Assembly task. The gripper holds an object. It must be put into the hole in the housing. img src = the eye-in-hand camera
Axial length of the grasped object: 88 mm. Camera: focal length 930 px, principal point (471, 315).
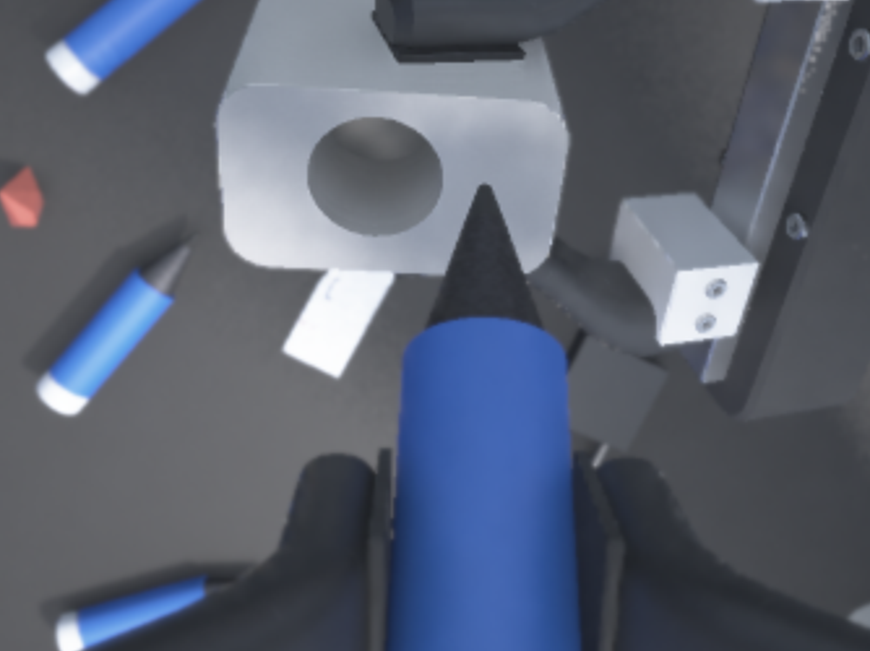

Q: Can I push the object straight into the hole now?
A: Not yet. Swing the object's rear end 3.0° to the right and 18.4° toward the viewer, pivoting on its leading end. Move the object 15 mm to the left and 5 mm away from the viewer. Then push it straight in.
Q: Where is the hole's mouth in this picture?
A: (375, 179)
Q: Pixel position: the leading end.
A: (484, 188)
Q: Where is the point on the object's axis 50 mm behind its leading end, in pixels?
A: (483, 570)
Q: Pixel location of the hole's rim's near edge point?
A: (371, 116)
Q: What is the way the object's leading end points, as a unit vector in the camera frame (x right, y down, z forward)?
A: [0.01, -0.83, 0.56]
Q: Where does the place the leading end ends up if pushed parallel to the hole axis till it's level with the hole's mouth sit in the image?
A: (480, 147)
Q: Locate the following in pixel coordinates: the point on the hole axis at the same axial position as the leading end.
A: (372, 221)
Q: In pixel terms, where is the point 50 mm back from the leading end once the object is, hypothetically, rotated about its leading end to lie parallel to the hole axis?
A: (518, 481)
